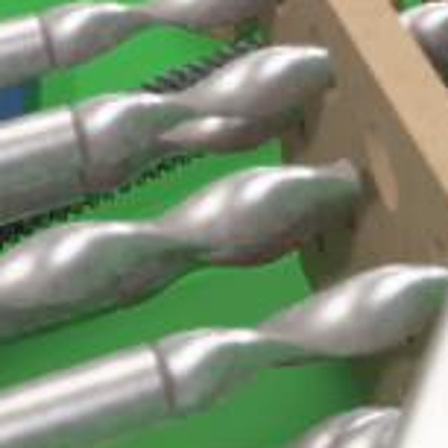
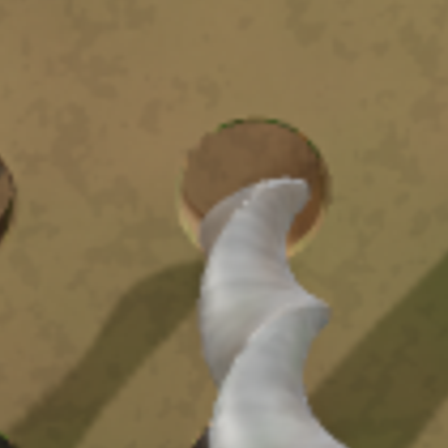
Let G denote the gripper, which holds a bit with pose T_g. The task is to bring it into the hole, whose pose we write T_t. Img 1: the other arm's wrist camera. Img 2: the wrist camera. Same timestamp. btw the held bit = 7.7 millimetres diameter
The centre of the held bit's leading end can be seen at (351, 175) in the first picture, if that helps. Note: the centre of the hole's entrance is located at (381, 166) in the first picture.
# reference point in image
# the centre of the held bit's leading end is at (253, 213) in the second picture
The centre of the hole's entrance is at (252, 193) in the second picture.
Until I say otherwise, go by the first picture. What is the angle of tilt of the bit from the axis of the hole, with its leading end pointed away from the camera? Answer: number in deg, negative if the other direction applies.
0

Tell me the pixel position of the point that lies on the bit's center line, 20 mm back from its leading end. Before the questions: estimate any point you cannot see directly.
(167, 231)

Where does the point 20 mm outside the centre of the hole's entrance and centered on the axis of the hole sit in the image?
(199, 222)

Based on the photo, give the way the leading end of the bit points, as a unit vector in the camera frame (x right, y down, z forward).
[0.92, -0.27, 0.28]

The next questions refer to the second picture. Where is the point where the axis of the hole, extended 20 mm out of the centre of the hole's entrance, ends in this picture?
(266, 316)

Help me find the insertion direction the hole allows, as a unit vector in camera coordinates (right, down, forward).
[0.03, -0.55, 0.83]

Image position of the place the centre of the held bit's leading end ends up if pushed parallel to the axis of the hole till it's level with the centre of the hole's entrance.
(251, 193)

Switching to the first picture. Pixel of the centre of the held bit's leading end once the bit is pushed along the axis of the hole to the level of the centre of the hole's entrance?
(381, 166)
